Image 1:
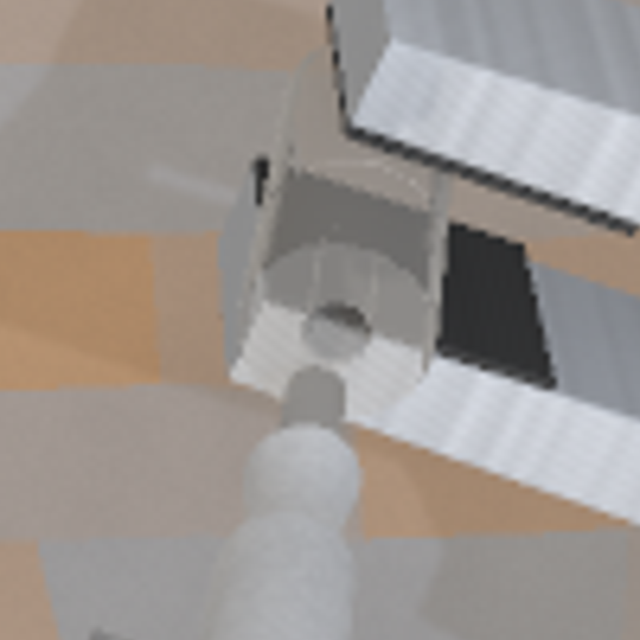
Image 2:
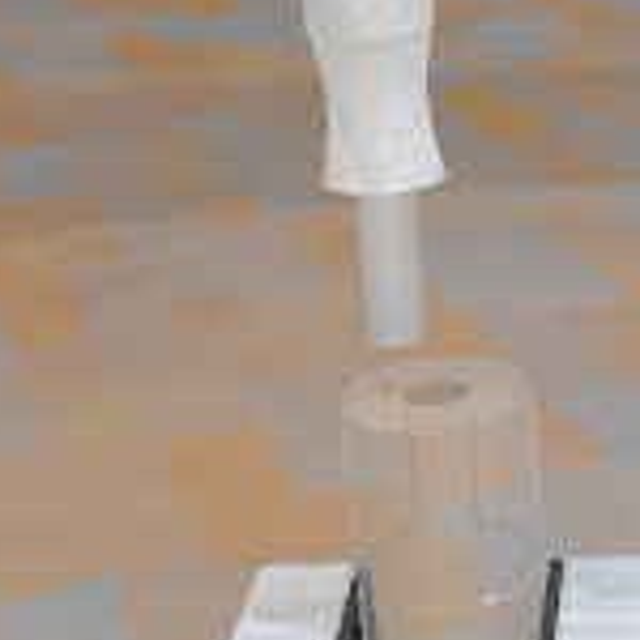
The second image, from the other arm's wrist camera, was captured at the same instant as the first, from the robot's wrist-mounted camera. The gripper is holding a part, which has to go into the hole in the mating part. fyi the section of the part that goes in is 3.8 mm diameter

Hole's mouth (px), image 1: (336, 333)
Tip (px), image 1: (316, 391)
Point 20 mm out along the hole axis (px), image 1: (311, 498)
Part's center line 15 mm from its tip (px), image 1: (295, 518)
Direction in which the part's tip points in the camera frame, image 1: [-0.02, -0.44, 0.90]
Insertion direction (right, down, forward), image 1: [-0.03, -0.44, 0.90]
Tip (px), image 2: (398, 336)
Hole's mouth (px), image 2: (436, 393)
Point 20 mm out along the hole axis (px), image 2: (412, 99)
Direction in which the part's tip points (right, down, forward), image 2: [0.04, 0.95, 0.30]
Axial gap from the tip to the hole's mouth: 4.0 mm
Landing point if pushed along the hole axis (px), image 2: (403, 393)
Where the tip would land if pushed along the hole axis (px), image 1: (321, 360)
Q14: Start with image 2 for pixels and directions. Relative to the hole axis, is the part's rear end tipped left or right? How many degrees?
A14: 0°
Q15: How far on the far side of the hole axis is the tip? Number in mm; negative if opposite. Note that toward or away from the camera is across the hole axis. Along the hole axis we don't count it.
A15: 0.5
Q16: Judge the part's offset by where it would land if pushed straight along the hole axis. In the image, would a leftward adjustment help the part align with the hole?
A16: No
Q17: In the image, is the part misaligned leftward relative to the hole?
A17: Yes
